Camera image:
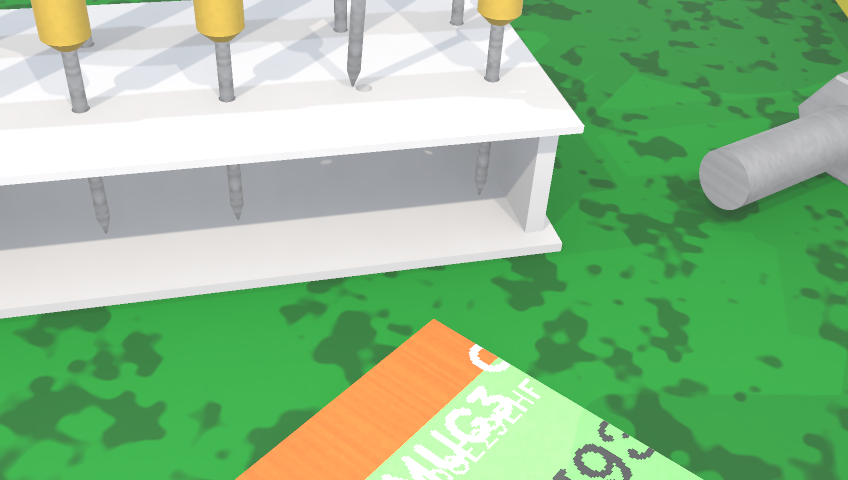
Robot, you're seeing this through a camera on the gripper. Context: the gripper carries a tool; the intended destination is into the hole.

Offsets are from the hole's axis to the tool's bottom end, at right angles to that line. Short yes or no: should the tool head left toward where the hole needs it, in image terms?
No
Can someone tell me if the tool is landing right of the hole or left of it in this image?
It's landing left of it.
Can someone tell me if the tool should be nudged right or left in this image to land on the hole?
It should be nudged right.
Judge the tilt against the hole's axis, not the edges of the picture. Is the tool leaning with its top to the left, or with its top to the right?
Top to the right
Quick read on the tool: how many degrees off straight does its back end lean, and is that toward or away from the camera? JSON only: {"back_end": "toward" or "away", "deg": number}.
{"back_end": "toward", "deg": 11}
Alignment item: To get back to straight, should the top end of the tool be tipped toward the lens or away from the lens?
The top end should be tipped 11° away from the lens.
